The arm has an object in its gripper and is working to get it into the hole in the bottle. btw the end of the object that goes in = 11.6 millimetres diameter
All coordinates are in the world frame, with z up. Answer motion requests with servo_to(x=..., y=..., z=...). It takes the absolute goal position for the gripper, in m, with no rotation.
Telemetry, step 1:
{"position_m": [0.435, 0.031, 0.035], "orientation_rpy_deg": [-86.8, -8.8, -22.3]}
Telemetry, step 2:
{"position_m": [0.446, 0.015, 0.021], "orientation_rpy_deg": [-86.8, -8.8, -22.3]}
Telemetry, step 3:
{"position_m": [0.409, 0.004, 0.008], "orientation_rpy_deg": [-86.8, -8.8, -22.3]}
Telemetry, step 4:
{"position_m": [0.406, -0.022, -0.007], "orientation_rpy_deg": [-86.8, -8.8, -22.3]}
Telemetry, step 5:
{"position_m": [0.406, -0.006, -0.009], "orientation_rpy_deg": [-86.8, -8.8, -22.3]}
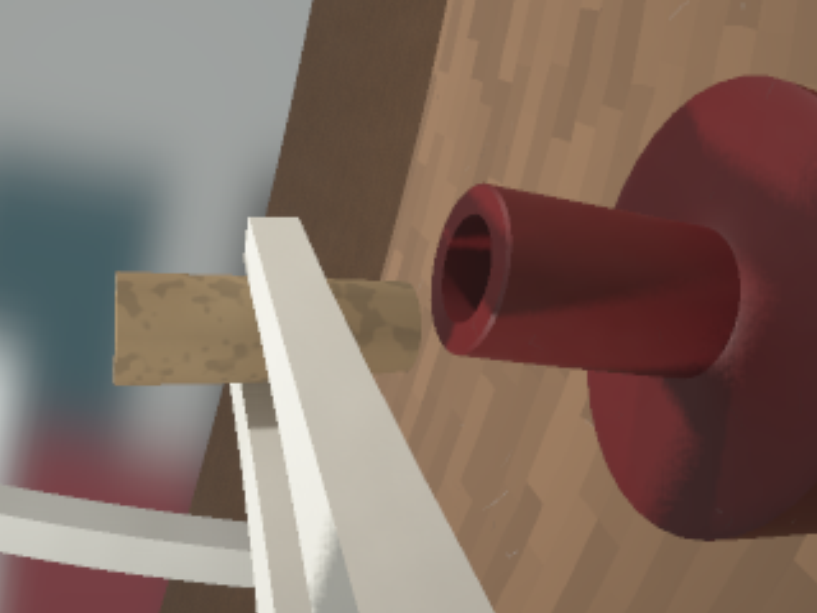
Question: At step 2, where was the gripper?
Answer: [0.446, 0.015, 0.021]
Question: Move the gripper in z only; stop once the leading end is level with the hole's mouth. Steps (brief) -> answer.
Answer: Now at [0.406, -0.006, -0.009]
Move by [0.000, 0.000, -0.005]
x: 0.406 + 0.000 = 0.406
y: -0.006 + 0.000 = -0.006
z: -0.009 - 0.005 = -0.014
Final answer: servo_to(x=0.406, y=-0.006, z=-0.014)
